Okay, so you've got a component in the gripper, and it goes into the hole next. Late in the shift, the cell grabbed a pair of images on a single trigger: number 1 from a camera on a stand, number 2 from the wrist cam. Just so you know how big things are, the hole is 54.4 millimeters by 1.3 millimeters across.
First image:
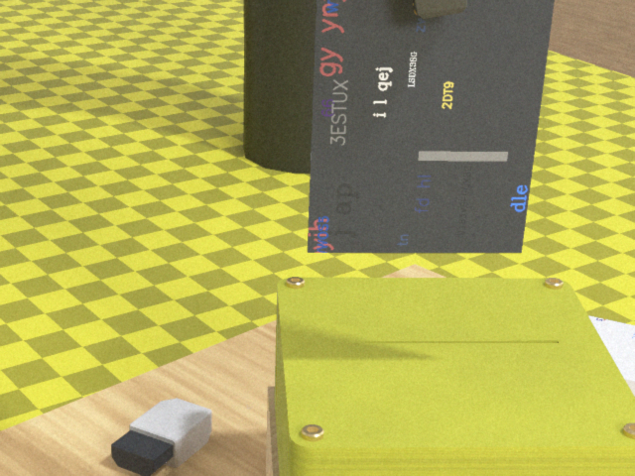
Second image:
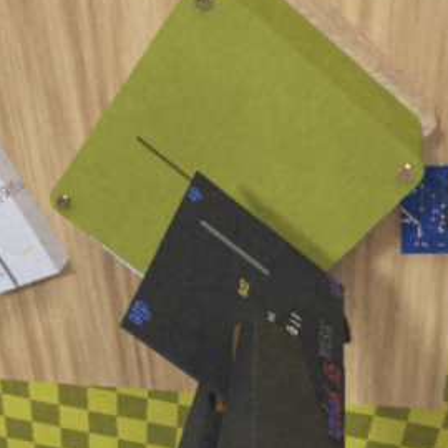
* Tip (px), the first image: [414, 252]
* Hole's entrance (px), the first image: [462, 342]
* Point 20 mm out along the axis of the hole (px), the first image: [467, 276]
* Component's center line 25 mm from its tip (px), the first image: [422, 162]
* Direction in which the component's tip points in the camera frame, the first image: [-0.04, 0.88, 0.48]
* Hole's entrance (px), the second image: [203, 189]
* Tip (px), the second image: [271, 230]
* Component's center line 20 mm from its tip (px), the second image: [265, 260]
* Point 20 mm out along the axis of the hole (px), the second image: [190, 216]
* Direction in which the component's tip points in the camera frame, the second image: [0.13, -0.52, 0.84]
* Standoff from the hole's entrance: 37 mm
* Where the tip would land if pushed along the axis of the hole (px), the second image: [287, 179]
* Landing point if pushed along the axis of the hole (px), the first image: [405, 381]

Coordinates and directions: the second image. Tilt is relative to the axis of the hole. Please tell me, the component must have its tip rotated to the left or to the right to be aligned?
To the right.

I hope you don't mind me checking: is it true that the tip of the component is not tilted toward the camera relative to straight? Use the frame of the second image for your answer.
Yes

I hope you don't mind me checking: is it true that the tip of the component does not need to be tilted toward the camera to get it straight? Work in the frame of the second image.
No

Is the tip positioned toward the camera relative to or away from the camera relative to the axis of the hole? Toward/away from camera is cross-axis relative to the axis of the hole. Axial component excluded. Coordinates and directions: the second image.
Toward

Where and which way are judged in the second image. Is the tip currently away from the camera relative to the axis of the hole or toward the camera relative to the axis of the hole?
Toward

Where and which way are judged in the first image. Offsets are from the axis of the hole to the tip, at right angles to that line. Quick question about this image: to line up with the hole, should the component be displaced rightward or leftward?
It should be displaced rightward.

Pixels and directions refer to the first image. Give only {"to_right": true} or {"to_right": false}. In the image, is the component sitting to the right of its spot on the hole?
{"to_right": false}
